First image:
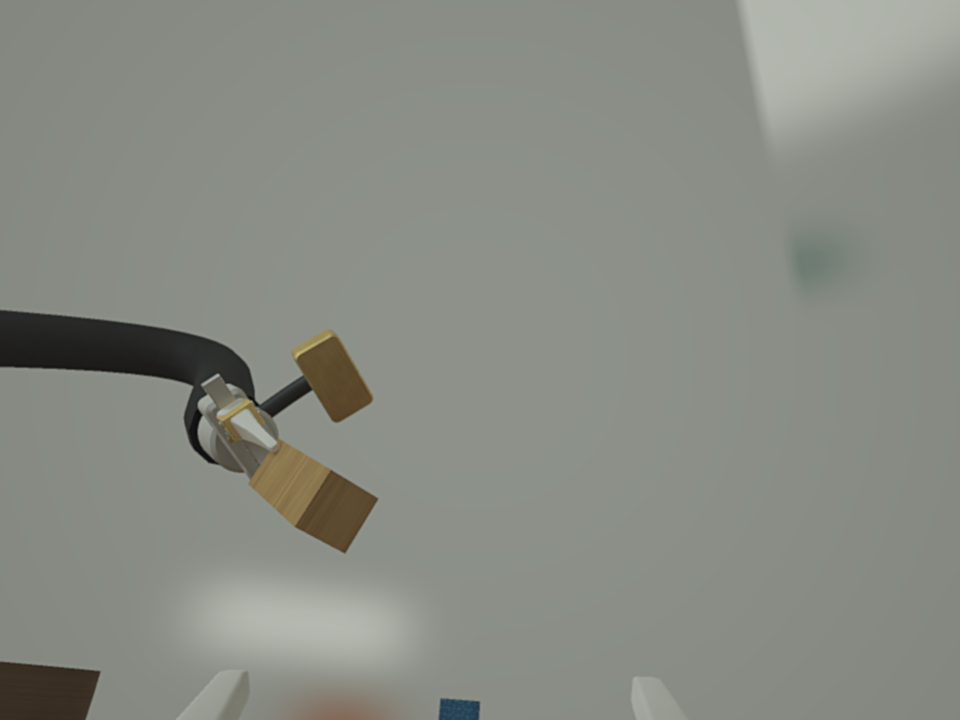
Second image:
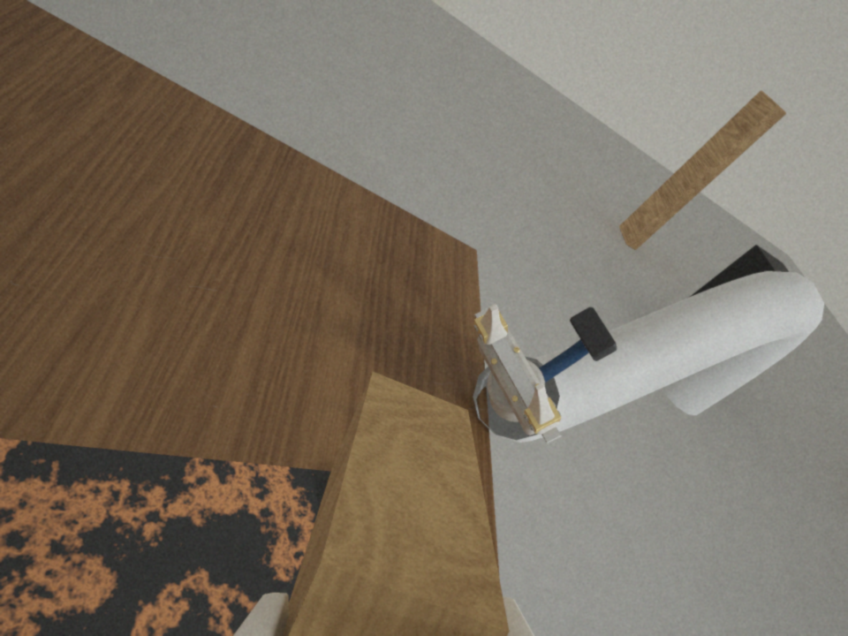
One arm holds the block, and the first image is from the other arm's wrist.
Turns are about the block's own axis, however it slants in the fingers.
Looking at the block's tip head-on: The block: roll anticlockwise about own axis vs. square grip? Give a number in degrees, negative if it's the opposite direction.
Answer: 22
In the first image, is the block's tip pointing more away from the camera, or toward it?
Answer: toward
